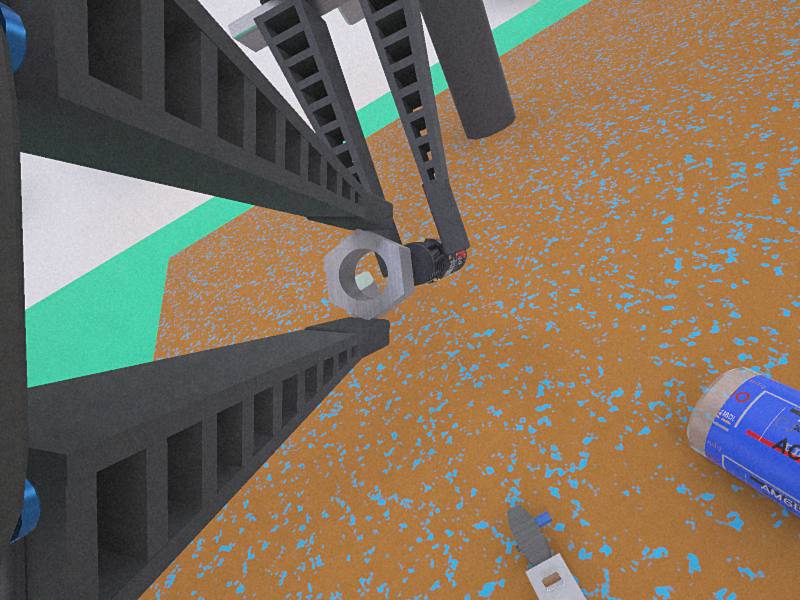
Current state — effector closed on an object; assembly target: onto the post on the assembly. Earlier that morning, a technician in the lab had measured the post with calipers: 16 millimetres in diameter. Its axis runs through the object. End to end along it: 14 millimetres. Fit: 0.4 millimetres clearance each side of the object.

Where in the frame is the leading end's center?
(377, 274)

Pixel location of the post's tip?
(412, 264)

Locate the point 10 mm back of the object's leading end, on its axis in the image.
(367, 274)

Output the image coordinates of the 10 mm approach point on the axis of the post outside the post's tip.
(406, 266)

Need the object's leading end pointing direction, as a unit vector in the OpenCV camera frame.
[0.27, -0.06, 0.96]

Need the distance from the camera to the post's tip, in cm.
15.9 cm

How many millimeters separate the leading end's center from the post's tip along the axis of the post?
Hard to tell from nearly end-on: about 0 to 17 mm. A look from the side would help.

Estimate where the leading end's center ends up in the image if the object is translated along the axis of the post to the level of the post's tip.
(383, 273)

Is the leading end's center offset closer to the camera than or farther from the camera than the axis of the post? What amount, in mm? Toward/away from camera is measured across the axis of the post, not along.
11.5 mm farther

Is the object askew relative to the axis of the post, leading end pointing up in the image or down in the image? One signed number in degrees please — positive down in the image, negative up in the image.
4.7

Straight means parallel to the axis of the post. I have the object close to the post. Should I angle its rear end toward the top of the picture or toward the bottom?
Bottom
